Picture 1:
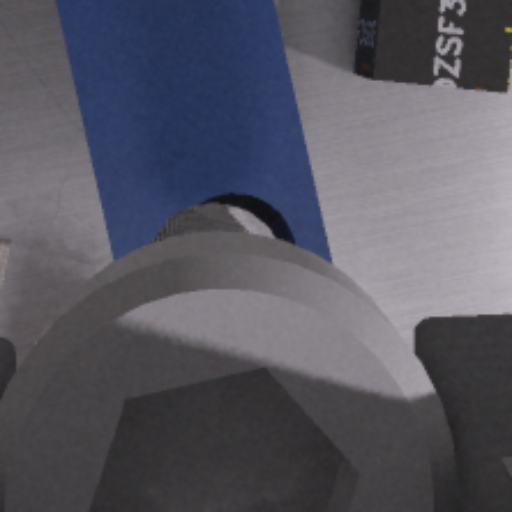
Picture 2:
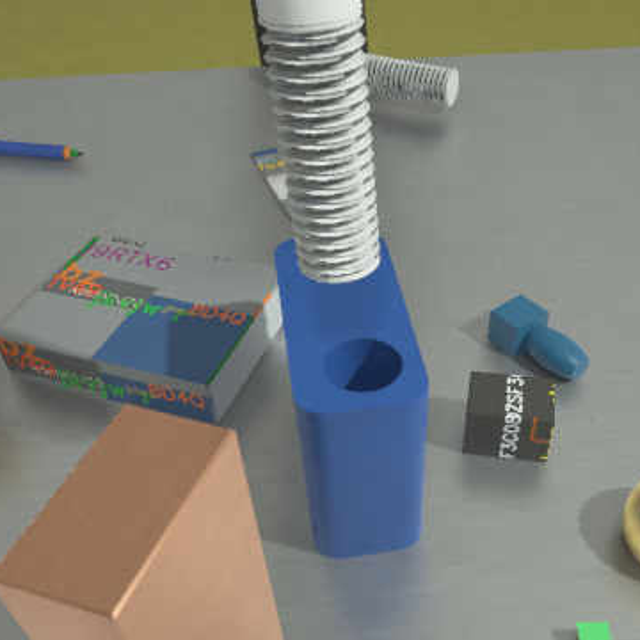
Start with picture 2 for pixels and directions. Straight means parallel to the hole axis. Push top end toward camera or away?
toward
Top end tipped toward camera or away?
away
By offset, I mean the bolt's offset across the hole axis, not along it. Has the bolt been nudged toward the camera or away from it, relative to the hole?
Away from it
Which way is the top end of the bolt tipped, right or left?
It's tipped left.
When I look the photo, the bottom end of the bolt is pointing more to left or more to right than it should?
right
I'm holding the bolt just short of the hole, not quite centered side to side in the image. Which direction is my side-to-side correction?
Rightward.
